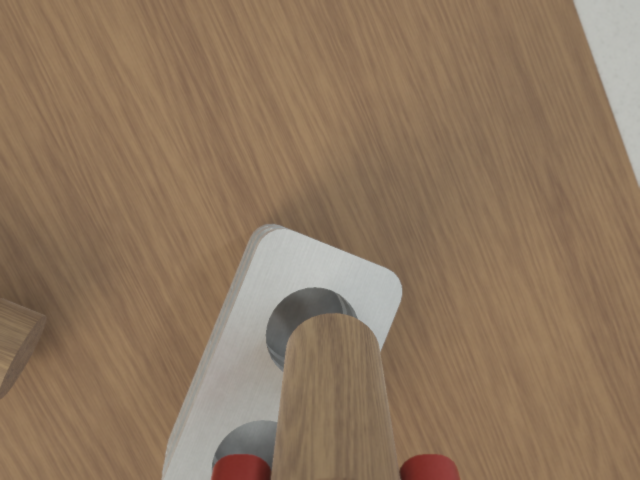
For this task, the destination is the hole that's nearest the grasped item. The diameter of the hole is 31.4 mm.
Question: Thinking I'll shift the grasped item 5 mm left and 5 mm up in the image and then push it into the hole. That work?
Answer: Not yet. Tilt the grasped item's back end 11° right and 18° up in the image, pivoting on its tip. Then make that move, and guide it straight in.
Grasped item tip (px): (332,354)
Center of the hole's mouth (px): (313,334)
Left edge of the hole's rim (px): (265,336)
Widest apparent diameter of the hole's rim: 96 px
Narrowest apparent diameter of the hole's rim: 91 px
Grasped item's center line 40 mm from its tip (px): (334,443)
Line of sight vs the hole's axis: 17°
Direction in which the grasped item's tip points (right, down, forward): [0.00, -0.38, 0.93]
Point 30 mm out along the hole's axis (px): (332,359)
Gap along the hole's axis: 7 mm
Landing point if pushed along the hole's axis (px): (328,348)
